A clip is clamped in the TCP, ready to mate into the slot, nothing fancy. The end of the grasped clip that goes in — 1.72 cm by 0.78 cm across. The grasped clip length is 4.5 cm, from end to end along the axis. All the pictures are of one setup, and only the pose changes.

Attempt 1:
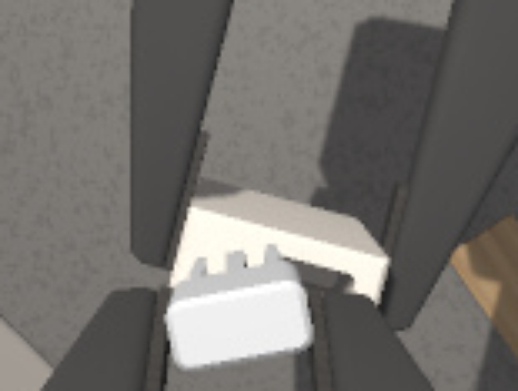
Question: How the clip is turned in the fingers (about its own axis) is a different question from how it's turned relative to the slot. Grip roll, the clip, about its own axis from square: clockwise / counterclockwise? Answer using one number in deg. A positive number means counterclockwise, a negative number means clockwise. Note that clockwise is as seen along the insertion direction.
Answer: 11.7

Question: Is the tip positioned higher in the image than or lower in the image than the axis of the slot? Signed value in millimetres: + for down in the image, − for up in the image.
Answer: -7.2

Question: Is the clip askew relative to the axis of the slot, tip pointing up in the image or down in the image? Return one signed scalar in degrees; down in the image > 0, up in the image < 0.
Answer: 0.7
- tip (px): [239, 270]
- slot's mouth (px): [309, 284]
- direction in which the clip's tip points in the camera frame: [0.06, 0.01, 1.00]

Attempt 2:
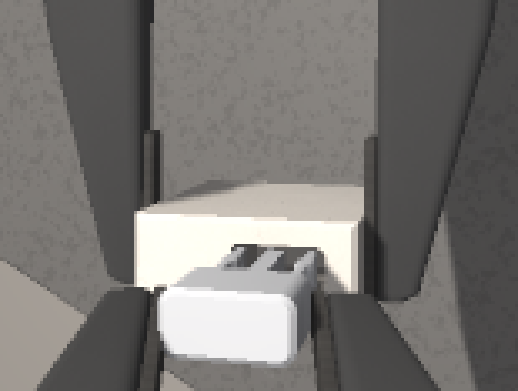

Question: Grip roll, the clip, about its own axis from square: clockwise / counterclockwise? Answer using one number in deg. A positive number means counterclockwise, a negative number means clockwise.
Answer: 0.0

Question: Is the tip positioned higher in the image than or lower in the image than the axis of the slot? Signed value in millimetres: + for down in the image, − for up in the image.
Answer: 0.0

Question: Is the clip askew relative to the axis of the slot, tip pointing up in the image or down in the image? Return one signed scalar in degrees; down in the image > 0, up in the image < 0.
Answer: 0.0
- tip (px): [276, 269]
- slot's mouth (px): [276, 269]
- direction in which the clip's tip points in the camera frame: [0.27, 0.00, 0.96]

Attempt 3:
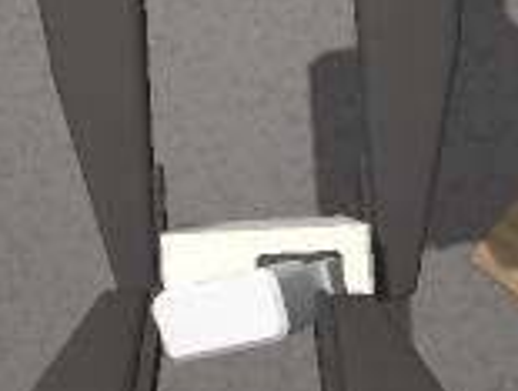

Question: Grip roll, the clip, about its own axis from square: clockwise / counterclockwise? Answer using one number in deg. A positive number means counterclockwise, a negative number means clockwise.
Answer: 15.4

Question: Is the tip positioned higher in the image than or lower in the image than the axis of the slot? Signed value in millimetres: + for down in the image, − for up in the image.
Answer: 0.4

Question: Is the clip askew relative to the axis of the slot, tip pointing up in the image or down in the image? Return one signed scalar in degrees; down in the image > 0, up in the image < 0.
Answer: -0.8
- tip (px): [305, 285]
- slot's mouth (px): [299, 274]
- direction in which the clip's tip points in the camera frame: [0.41, 0.09, 0.91]

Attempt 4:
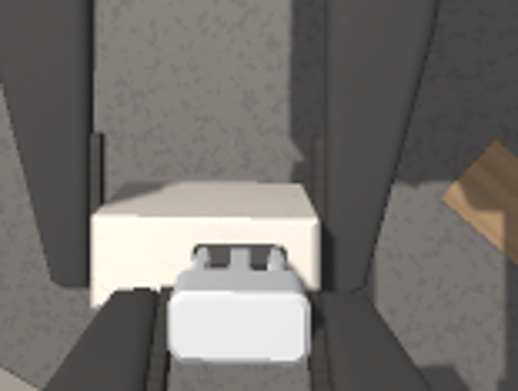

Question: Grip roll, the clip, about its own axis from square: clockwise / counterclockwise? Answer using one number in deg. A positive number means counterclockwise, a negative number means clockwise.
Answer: 0.0

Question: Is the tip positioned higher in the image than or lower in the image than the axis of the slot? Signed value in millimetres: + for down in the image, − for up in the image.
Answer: 0.0

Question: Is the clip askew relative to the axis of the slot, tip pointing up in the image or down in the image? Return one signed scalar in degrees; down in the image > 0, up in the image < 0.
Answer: 0.0
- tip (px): [239, 268]
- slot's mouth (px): [239, 267]
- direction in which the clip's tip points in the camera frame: [0.07, 0.00, 1.00]

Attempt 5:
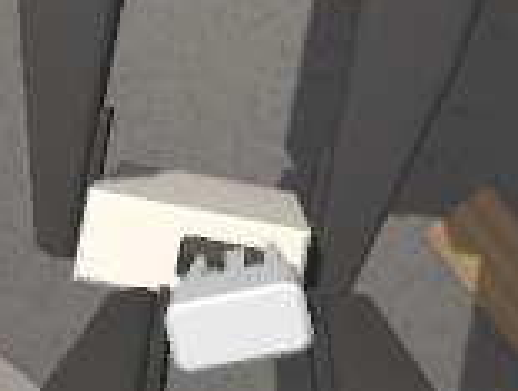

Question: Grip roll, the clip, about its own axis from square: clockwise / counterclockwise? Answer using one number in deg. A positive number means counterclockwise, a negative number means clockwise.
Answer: 12.4

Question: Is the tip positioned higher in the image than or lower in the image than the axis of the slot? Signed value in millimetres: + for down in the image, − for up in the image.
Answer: 0.3

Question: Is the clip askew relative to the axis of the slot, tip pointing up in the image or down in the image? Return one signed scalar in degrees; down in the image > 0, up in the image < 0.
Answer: 0.0
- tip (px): [239, 268]
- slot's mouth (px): [224, 265]
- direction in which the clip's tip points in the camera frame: [0.07, 0.00, 1.00]

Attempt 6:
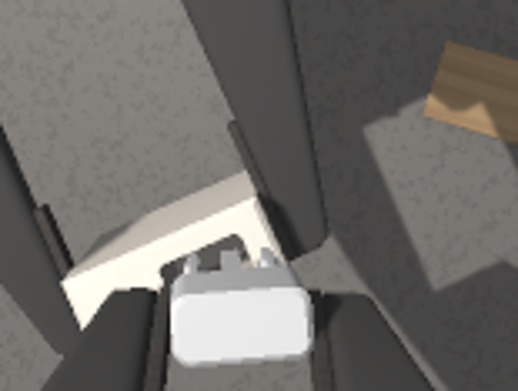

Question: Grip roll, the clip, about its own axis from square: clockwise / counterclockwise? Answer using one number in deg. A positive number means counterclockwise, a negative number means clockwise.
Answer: 5.0

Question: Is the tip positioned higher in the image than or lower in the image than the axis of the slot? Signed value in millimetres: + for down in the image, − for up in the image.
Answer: -2.3

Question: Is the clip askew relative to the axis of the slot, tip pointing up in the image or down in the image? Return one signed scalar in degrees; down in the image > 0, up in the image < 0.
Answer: 0.6
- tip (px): [230, 269]
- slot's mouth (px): [206, 269]
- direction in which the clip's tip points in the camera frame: [0.02, 0.01, 1.00]

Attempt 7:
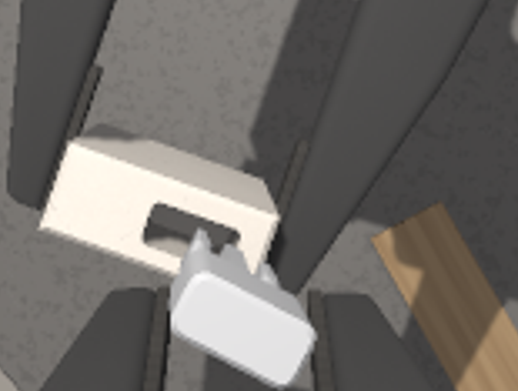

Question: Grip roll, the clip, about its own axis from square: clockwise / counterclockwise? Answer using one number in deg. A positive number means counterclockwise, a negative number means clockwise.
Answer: -27.8

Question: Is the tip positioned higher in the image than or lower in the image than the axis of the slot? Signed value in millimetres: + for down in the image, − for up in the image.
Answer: 4.5

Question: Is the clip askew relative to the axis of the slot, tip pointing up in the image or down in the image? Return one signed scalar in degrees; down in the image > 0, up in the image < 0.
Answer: -0.9
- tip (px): [224, 264]
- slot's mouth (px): [190, 237]
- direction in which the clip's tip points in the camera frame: [-0.01, -0.03, 1.00]

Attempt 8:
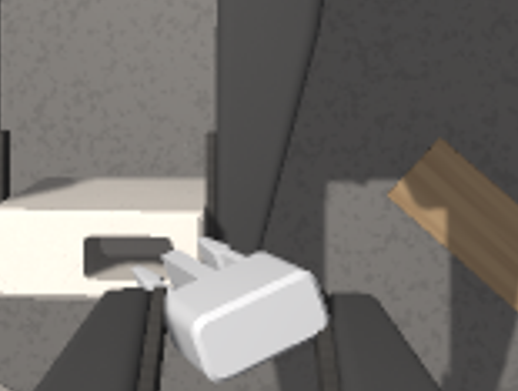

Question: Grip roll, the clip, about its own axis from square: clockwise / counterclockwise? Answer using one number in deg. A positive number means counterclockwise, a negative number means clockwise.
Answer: 20.6

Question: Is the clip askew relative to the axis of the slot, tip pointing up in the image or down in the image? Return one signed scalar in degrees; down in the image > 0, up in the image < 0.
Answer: 0.4
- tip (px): [174, 270]
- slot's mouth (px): [127, 258]
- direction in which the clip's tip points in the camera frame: [-0.29, 0.01, 0.96]
